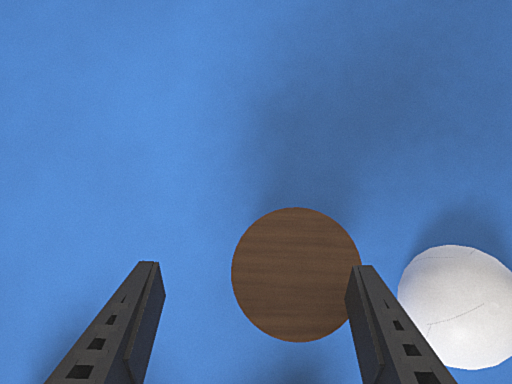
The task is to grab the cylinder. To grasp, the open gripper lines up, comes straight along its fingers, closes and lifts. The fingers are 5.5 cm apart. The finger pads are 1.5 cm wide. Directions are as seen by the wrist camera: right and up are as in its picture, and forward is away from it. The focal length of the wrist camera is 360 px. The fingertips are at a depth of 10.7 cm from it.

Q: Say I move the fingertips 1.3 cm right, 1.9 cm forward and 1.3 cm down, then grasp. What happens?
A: It's held firmly, and lifts cleanly.

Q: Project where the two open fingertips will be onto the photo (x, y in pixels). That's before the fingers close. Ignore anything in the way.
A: (213, 301) and (370, 304)

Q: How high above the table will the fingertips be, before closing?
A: 3.1 cm
